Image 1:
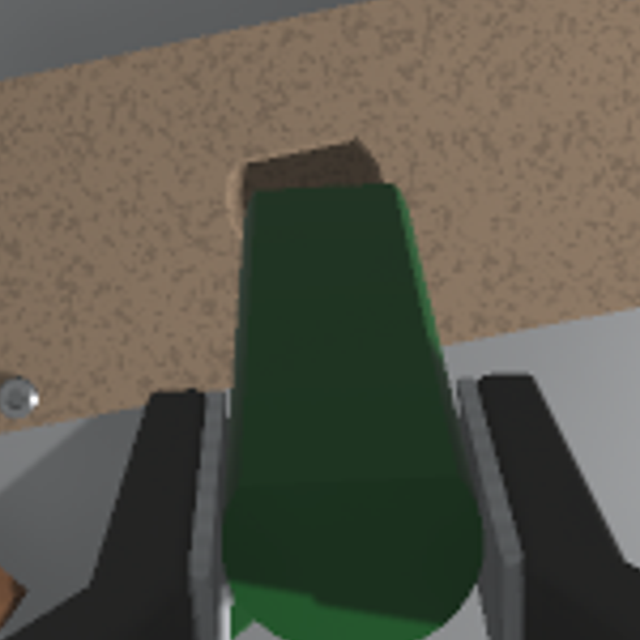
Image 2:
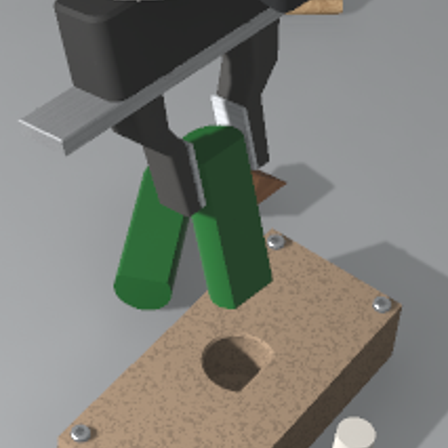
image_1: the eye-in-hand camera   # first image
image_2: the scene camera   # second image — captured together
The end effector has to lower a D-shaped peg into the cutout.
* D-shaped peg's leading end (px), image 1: (327, 231)
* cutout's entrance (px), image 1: (305, 198)
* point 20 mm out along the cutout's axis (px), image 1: (299, 214)
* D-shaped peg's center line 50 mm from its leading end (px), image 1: (346, 477)
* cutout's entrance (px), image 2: (239, 361)
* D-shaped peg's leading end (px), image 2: (241, 288)
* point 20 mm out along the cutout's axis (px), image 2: (243, 324)
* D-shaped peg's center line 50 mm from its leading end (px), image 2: (215, 166)
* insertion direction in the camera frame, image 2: [-0.05, 0.75, 0.66]
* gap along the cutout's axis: 43 mm
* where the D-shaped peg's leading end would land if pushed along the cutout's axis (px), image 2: (231, 370)
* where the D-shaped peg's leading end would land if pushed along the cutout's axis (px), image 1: (333, 191)
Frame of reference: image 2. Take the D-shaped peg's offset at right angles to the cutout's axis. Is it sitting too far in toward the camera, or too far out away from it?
Too far in toward the camera
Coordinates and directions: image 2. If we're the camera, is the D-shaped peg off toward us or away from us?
toward us
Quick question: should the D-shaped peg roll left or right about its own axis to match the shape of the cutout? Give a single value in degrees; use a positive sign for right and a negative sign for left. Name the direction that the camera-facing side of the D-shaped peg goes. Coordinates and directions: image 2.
9.2
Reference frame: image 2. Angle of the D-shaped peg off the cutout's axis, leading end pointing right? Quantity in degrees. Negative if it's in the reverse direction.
15.1
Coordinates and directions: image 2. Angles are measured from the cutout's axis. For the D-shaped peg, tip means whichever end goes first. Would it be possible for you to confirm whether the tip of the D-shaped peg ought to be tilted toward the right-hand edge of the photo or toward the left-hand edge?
It ought to be tilted toward the left-hand edge.
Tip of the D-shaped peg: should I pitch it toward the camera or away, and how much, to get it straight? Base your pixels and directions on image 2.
Away, 9.6°
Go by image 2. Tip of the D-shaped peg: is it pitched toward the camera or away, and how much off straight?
Toward, 9.6°
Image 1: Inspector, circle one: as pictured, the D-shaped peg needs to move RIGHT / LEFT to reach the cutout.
Left
